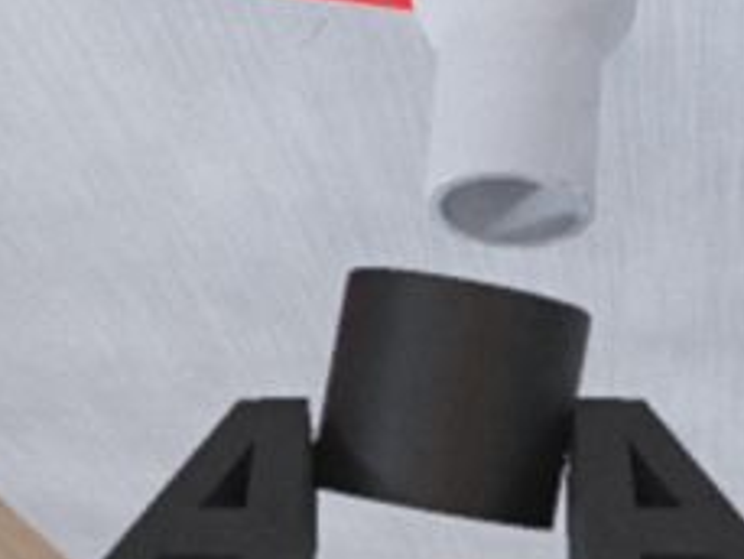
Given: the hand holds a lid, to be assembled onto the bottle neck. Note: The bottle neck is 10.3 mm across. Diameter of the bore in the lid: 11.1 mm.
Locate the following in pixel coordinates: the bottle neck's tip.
(509, 212)

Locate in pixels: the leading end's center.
(470, 291)

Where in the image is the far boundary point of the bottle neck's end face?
(505, 249)

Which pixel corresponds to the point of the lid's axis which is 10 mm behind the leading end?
(439, 460)

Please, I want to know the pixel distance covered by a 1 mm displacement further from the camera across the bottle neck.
7.7

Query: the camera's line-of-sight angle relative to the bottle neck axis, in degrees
62°

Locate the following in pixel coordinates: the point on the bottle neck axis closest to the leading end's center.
(502, 298)

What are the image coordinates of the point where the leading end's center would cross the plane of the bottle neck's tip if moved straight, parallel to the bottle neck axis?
(478, 204)

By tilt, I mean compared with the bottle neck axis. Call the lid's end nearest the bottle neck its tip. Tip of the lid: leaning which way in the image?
Right

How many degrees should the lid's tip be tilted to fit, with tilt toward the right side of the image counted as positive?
-6°

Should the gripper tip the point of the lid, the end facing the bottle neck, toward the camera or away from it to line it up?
Away from it

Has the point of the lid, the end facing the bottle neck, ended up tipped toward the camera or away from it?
Toward the camera

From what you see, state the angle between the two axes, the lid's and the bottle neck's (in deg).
20°
